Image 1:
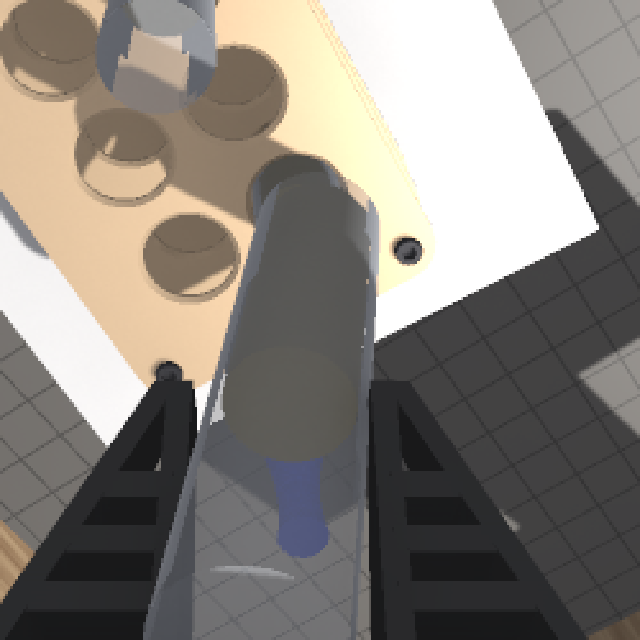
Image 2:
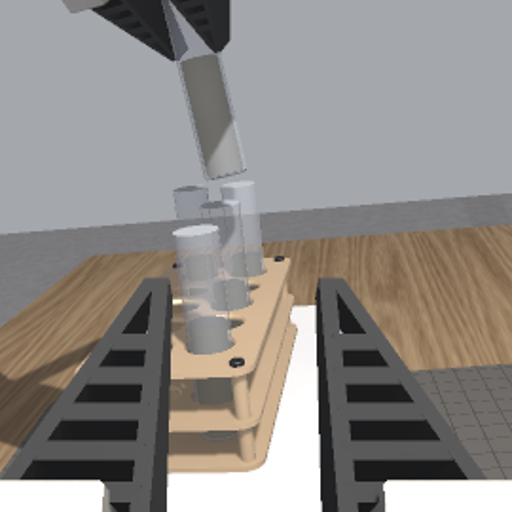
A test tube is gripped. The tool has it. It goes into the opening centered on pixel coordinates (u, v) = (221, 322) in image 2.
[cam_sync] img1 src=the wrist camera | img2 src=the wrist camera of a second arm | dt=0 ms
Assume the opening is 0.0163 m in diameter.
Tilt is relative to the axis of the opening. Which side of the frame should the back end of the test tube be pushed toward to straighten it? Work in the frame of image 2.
Right

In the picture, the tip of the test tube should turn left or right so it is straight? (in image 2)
left

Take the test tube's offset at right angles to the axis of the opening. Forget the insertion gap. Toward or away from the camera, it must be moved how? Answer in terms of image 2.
Away from the camera

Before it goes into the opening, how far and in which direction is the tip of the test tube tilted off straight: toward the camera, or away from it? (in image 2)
6° toward the camera

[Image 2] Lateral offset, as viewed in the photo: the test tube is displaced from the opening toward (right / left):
Right
